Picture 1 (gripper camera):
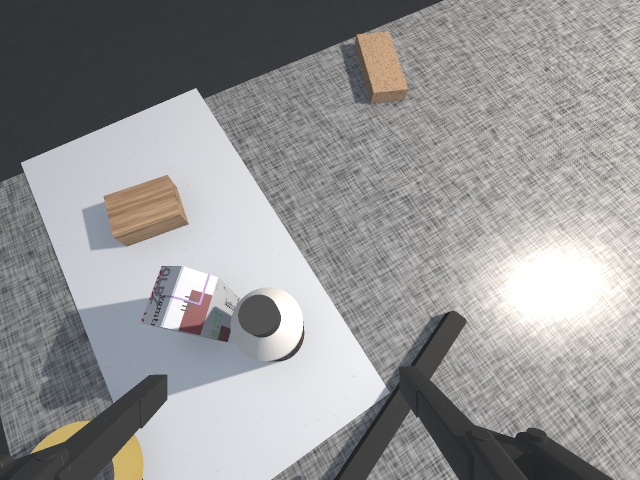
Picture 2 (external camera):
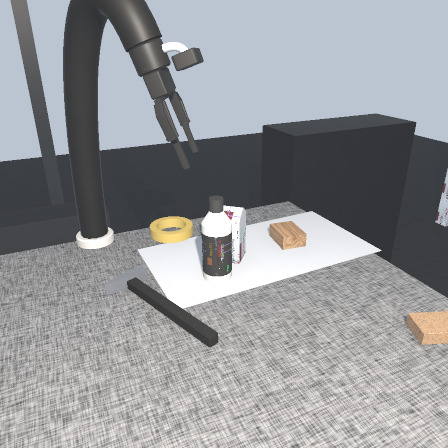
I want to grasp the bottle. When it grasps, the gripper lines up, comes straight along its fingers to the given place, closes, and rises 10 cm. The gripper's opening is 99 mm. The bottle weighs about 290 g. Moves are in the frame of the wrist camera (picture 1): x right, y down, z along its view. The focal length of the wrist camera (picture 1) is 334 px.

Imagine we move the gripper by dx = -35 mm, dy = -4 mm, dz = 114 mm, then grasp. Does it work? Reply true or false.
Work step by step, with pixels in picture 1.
Open fingertips: [189, 316] and [318, 312]
Their height above the table: 152 mm
Way in: clear.
The fingers overlap it by 26 mm from their tips.
Width at the pads: 28 mm
Once gripped, the pads press on it head-on.
Weight: about 290 g
Center of mass: [272, 328]
The pads can hold that.
Answer: true

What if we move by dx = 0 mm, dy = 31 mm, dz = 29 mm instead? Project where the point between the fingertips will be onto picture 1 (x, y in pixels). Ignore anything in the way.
[290, 417]

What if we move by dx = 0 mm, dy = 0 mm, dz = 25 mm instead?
[290, 361]
